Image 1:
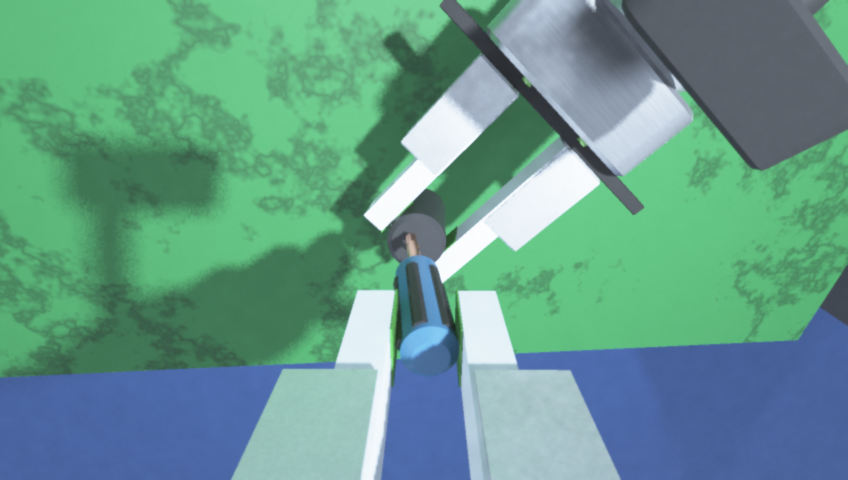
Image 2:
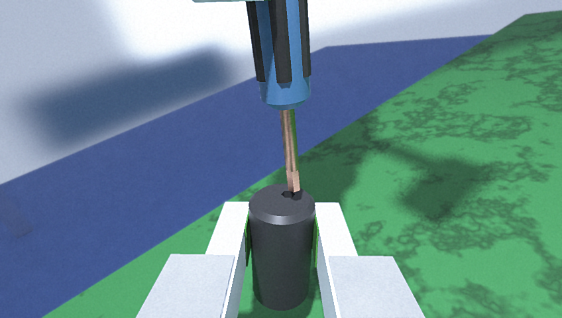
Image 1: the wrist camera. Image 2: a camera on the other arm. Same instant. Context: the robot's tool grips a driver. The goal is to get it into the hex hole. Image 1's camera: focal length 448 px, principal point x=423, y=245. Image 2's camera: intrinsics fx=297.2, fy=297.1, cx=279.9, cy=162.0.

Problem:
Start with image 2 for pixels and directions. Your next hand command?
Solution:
Swing the driver's rear end 6° to the right and 4° further from the camera, pivoting on its leading end. Twist it 23° clockwise, as seen from its rear end. Move the driver 3 mm to the left and 6 mm further from the camera. Then push it straight in.
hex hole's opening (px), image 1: x=407, y=244
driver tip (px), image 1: x=411, y=237
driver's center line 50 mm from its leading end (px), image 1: x=419, y=289
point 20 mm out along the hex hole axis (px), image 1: x=404, y=260
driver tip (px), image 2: x=294, y=188
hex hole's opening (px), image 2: x=288, y=194
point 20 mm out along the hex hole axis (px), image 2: x=289, y=152
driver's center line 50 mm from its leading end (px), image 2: x=282, y=61
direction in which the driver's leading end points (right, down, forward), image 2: [0.10, 0.85, 0.52]
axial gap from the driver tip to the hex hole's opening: 6 mm
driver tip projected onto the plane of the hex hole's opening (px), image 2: x=293, y=202
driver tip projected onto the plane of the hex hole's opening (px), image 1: x=412, y=233
